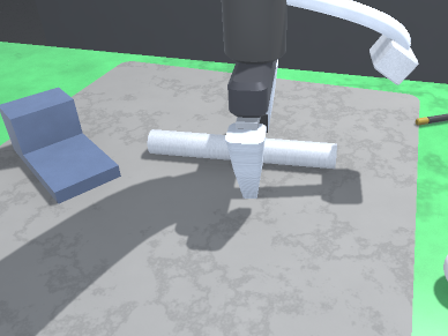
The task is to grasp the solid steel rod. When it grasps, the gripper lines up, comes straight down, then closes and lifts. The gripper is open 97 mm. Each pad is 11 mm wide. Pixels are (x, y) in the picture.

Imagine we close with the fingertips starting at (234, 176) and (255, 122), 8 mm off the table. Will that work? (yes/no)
yes
